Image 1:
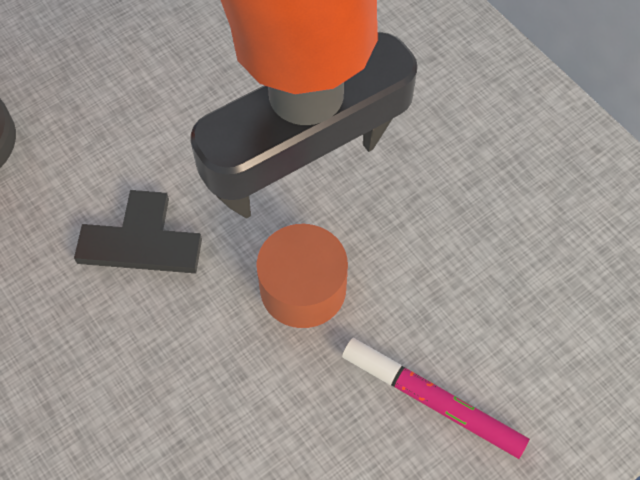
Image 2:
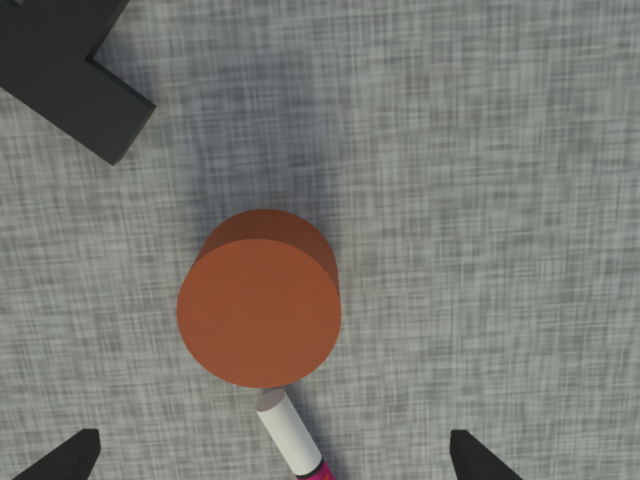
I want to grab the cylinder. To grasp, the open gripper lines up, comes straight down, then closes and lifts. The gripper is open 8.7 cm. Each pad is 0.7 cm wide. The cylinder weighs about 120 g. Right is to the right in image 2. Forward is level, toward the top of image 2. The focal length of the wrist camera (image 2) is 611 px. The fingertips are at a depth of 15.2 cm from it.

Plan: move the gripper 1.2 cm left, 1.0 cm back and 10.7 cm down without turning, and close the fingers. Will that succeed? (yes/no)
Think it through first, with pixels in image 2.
Open fingertips: (159, 298) and (367, 299)
Their height above the table: 2.5 cm
Way in: clear.
The fingers overlap it by 1.6 cm from their tips.
Width at the pads: 6.4 cm
Once gripped, the pads press on it head-on.
Weight: about 120 g
Center of mass: (263, 295), 0.1 cm horizontally from the middle of where it's gripped
The pads can hold that.
Answer: yes
